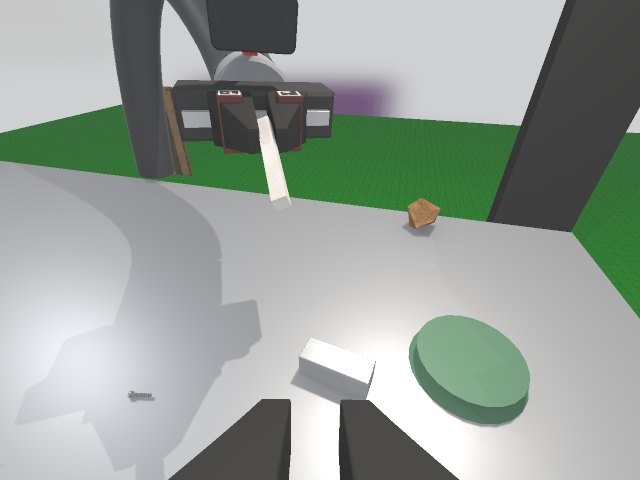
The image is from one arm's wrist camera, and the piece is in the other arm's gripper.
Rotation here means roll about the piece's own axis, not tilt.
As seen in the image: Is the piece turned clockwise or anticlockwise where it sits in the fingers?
Anticlockwise
